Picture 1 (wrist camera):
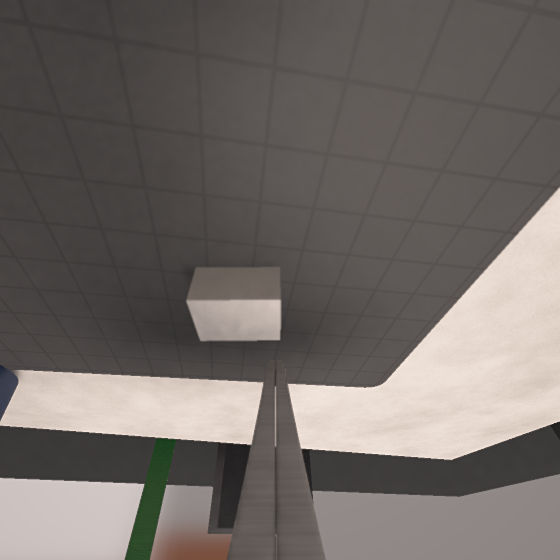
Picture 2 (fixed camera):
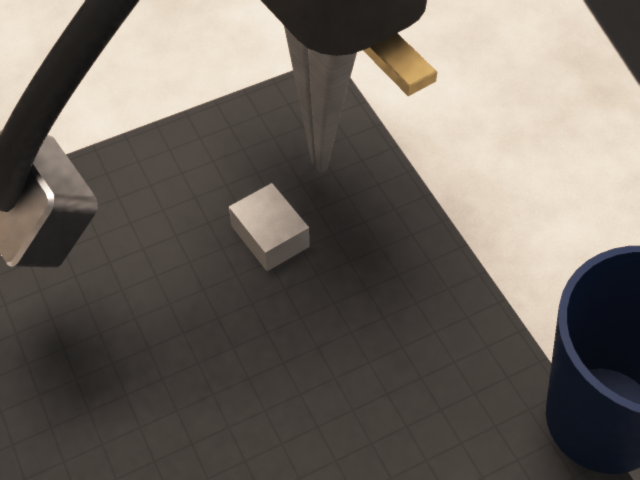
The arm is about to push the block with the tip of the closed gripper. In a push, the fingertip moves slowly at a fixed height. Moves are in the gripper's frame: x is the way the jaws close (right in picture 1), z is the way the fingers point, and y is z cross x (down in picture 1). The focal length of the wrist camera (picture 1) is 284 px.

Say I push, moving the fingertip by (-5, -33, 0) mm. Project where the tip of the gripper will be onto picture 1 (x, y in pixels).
(262, 318)

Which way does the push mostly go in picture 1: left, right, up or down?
up

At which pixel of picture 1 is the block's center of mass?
(239, 304)

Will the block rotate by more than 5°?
Yes.
